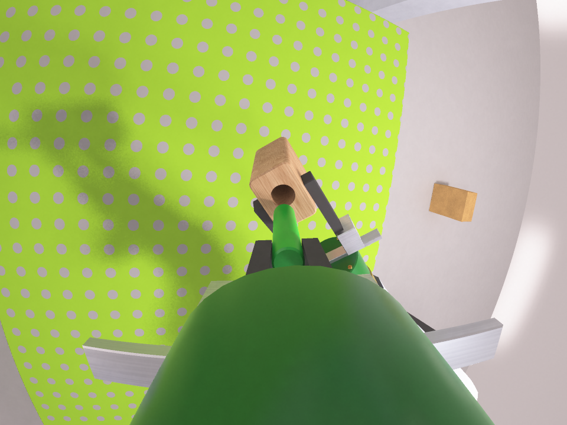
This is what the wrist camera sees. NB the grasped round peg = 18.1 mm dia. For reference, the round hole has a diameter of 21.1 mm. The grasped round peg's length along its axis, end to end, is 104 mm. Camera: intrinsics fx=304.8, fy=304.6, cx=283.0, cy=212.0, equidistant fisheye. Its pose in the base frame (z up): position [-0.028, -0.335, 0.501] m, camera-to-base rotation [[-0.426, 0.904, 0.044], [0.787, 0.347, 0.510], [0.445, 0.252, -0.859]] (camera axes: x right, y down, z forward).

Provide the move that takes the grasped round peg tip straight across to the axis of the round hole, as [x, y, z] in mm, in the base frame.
[-12.2, -9.0, 2.4]

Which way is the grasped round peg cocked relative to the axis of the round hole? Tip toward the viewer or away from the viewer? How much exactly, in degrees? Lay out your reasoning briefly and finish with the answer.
Tip at (284, 213)
50 mm back along its center line: (285, 231)
If it were straight, that would be at (286, 246)
The difference has a component of 13.4 px toward the viewer
At about 1.18 px/mm, that's 13.4 / 1.18 = 11.4 mm
Its tail end leans asin(11.4 / 50) = 13° that way, so its tip points away from the viewer
=> 13° away

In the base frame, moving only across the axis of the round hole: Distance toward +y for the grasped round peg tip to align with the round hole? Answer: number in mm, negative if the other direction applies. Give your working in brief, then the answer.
Move to the right ≈ 0.0 mm, along [-0.48, 0.76, 0.43]
Move away from the viewer ≈ -15.3 mm, along [0.80, 0.59, -0.15]
y: 0.0 × 0.76 + -15.3 × 0.59 = -9.0 mm
=> -9.0

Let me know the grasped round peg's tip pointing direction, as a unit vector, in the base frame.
[-0.18, 0.39, -0.90]

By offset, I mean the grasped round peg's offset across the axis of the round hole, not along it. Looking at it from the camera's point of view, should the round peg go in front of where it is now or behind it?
front

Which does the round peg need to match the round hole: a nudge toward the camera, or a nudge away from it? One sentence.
It needs a nudge toward the camera.

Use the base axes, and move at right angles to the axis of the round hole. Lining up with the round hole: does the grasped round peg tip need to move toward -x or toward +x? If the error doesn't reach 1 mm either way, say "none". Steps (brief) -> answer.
Move to the right ≈ 0.0 mm, along [-0.48, 0.76, 0.43]
Move away from the viewer ≈ -15.3 mm, along [0.80, 0.59, -0.15]
x: 0.0 × -0.48 + -15.3 × 0.8 = -12.2 mm
=> -x

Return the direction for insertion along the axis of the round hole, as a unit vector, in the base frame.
[-0.37, 0.27, -0.89]

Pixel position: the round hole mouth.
(283, 195)

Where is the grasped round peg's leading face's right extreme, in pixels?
(293, 213)

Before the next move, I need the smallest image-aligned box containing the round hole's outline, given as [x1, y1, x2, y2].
[270, 184, 295, 206]

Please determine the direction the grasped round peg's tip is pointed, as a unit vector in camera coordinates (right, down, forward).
[-0.02, -0.25, 0.97]

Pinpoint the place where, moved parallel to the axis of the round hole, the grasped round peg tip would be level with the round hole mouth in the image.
(283, 211)
